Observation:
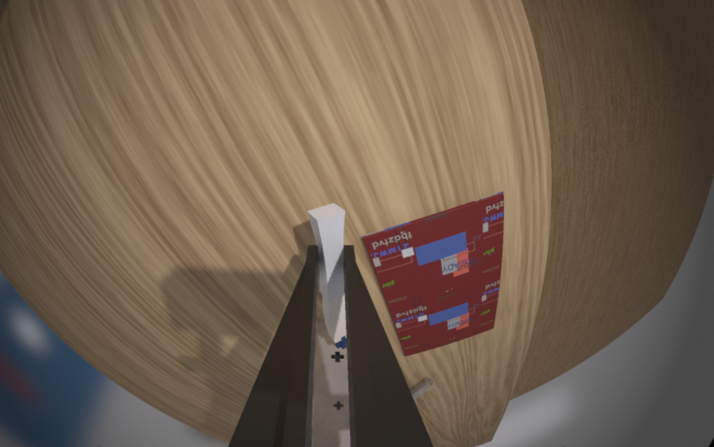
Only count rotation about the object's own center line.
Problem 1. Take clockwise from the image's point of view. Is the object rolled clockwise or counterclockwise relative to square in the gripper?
Counterclockwise
